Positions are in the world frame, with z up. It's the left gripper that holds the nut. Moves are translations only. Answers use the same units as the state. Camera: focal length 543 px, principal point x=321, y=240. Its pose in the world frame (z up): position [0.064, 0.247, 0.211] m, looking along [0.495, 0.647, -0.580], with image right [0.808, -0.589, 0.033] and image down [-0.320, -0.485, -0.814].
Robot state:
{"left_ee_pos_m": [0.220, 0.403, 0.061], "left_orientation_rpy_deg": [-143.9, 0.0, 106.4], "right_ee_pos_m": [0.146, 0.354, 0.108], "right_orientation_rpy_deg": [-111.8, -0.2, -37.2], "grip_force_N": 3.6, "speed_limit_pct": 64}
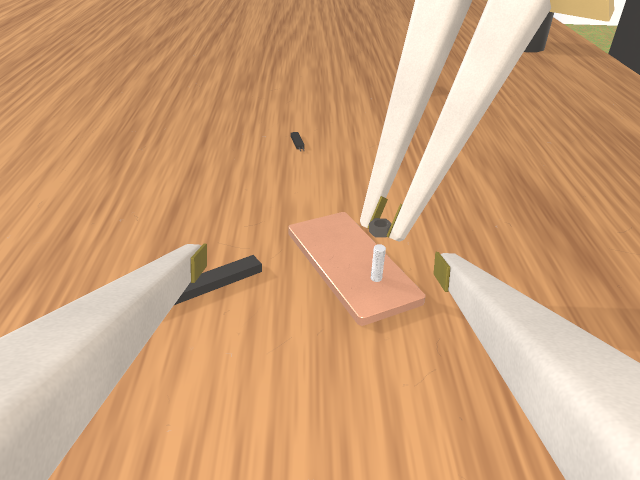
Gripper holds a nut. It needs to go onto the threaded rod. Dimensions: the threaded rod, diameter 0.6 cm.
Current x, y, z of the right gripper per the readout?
[0.146, 0.354, 0.108]
